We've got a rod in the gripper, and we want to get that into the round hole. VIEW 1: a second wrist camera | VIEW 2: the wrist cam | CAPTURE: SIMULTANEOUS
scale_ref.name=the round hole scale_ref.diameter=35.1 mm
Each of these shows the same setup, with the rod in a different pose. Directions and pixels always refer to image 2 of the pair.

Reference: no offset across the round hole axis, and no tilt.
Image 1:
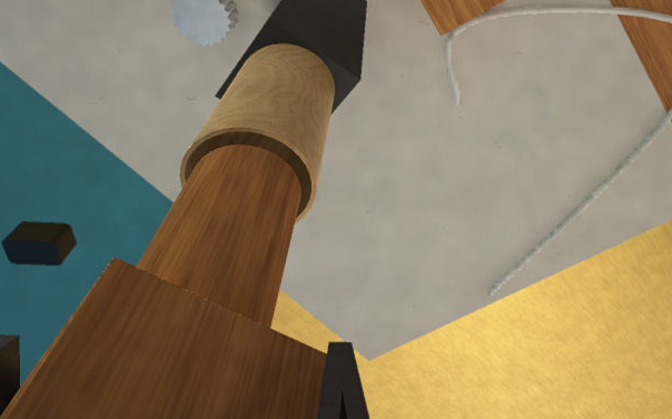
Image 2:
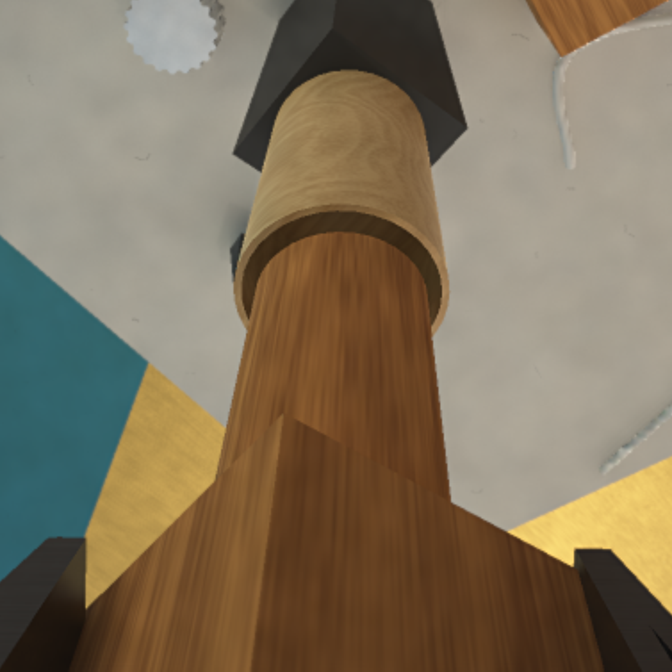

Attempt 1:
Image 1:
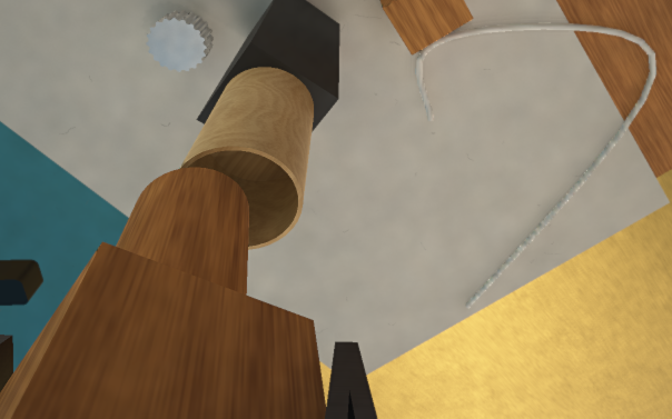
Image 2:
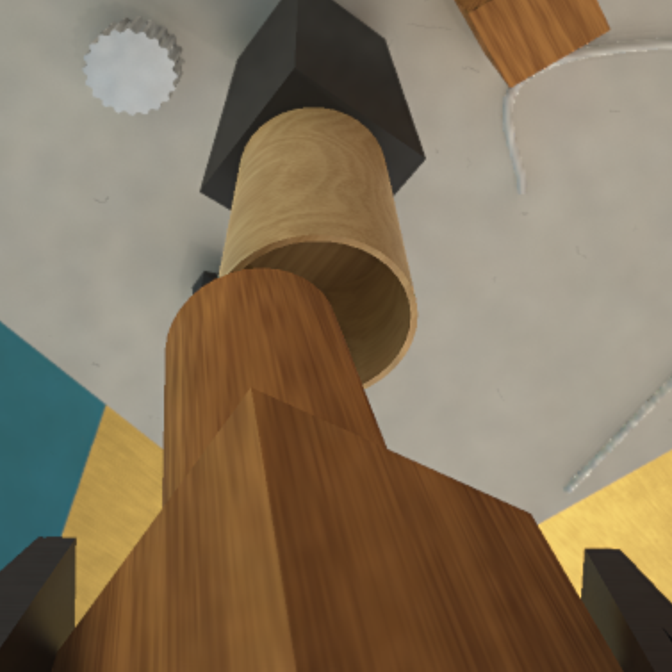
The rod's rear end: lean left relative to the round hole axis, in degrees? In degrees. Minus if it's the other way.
-9
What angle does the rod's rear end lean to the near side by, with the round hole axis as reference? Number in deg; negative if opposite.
7
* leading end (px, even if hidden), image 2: x=253, y=340
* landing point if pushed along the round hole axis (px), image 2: x=255, y=323

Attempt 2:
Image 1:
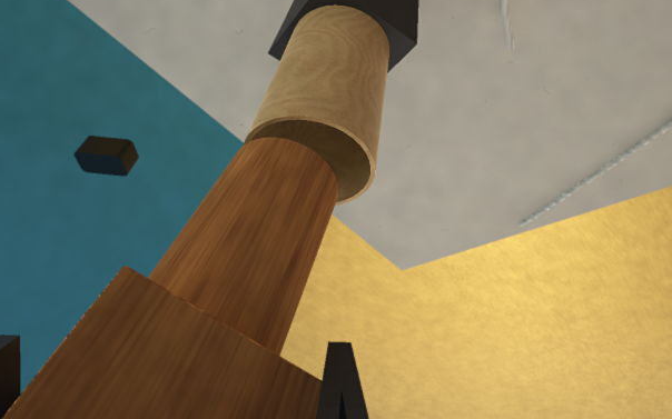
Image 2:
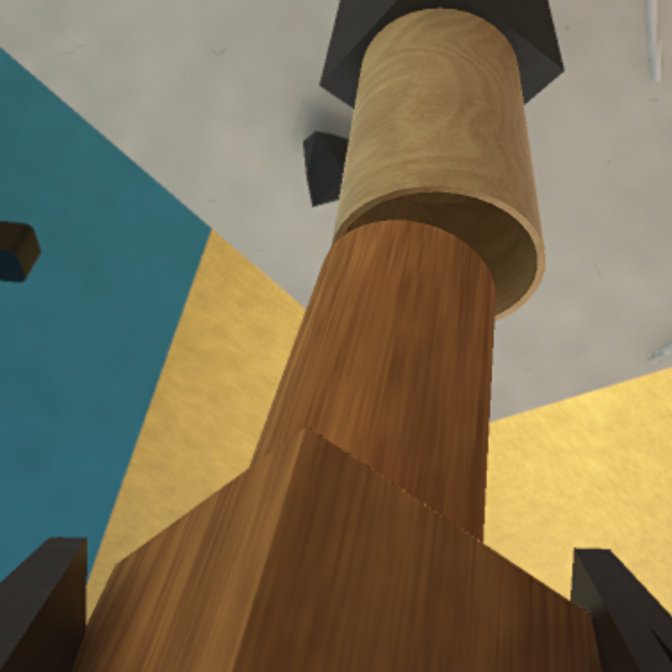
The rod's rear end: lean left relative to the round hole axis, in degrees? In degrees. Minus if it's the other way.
6
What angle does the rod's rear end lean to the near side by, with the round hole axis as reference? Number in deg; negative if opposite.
7
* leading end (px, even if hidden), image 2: x=407, y=284
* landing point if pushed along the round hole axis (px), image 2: x=409, y=261

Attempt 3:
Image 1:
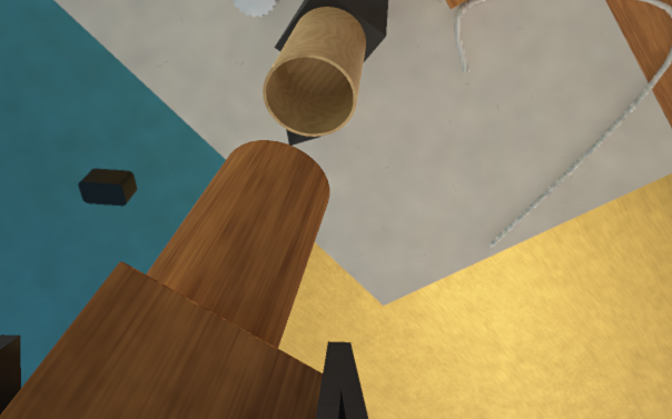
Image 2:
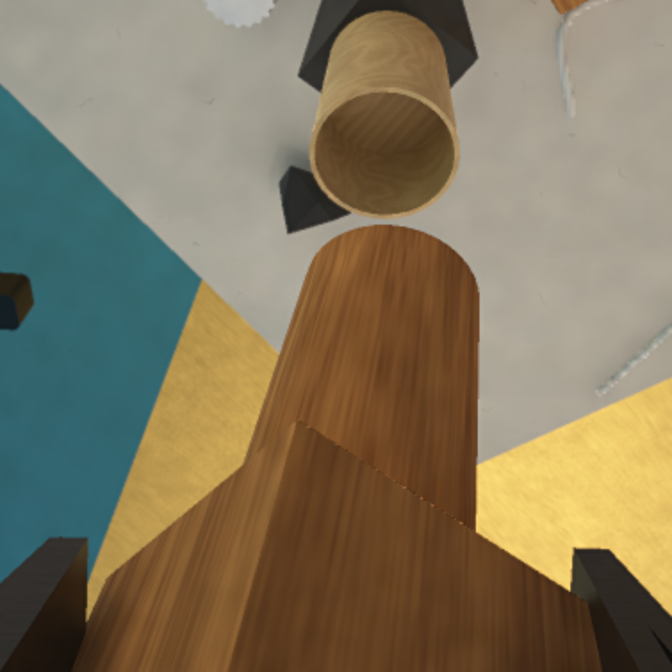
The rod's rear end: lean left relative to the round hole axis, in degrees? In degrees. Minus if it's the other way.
6
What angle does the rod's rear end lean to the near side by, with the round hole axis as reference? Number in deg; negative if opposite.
-2
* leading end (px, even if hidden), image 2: x=392, y=289
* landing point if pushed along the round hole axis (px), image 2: x=393, y=131
